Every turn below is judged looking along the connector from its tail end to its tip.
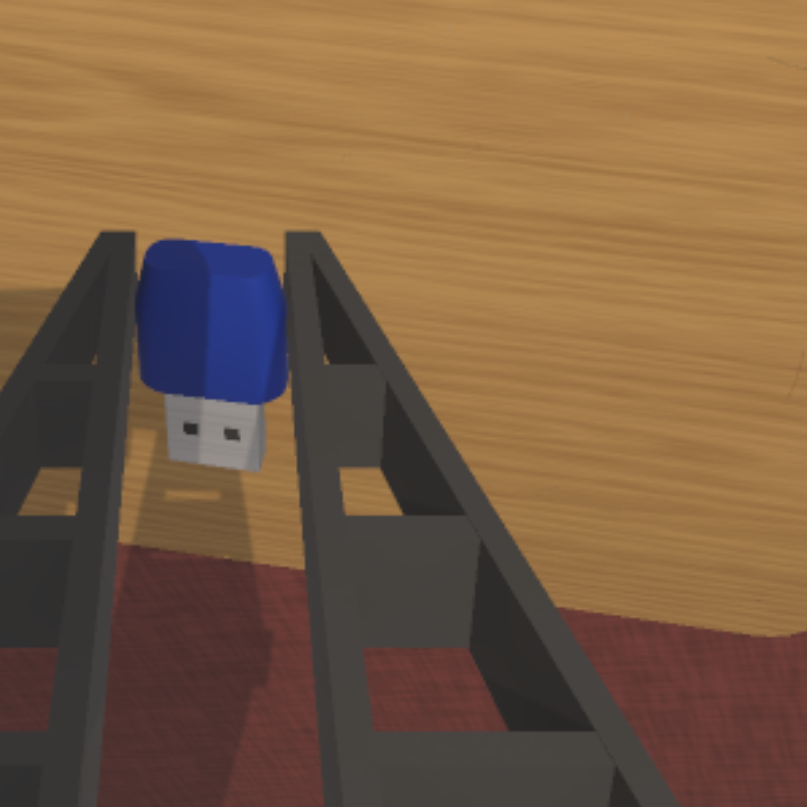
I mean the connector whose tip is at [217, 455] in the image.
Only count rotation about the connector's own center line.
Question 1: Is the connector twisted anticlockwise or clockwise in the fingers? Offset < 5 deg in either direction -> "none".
Clockwise
